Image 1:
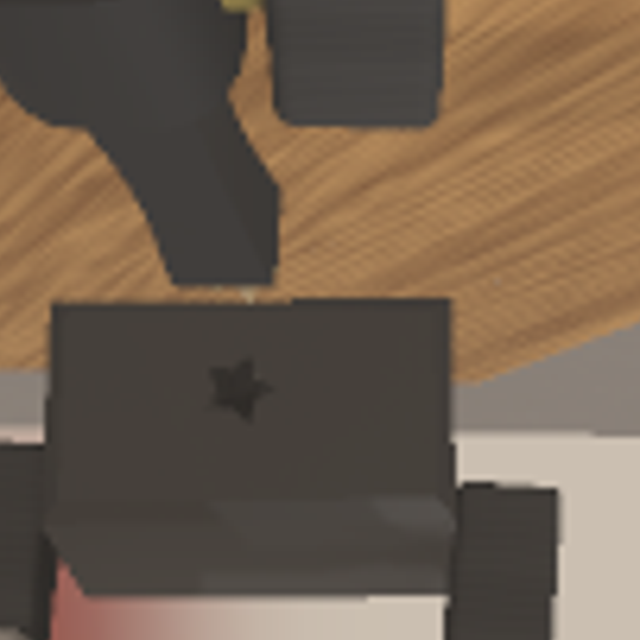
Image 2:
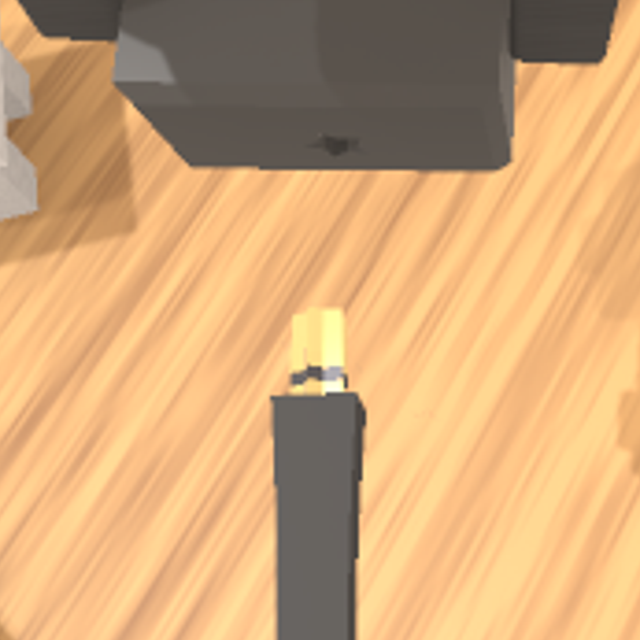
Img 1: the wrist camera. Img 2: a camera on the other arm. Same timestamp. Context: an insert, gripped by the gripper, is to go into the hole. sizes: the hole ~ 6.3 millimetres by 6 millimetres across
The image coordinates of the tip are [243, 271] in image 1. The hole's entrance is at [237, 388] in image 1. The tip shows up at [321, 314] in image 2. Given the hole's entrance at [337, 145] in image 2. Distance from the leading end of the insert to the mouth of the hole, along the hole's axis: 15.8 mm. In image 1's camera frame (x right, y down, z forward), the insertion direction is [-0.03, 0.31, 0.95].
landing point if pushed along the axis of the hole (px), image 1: [254, 338]
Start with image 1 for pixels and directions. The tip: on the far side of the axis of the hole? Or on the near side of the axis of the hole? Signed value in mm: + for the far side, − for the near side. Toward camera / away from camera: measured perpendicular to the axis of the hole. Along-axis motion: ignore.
4
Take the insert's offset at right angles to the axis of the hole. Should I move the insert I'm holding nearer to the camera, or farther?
I should move it nearer.
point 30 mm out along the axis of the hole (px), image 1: [211, 258]
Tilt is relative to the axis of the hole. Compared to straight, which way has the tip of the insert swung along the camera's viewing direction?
Away from the camera
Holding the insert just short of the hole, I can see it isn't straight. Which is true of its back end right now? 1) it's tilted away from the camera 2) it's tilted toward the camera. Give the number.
2
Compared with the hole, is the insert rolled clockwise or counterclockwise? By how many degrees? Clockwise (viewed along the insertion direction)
clockwise, 3 deg
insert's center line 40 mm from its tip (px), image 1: [148, 82]
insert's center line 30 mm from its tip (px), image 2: [317, 636]
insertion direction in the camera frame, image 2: [0.03, -0.96, 0.28]
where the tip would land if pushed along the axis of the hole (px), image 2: [333, 161]
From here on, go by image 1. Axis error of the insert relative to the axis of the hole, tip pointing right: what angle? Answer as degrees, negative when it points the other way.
5
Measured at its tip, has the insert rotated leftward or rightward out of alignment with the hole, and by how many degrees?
Rightward, 5°
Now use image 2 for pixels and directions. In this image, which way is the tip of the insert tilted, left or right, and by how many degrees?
Left, 4 degrees
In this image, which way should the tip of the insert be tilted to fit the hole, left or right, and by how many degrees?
Right, 4 degrees
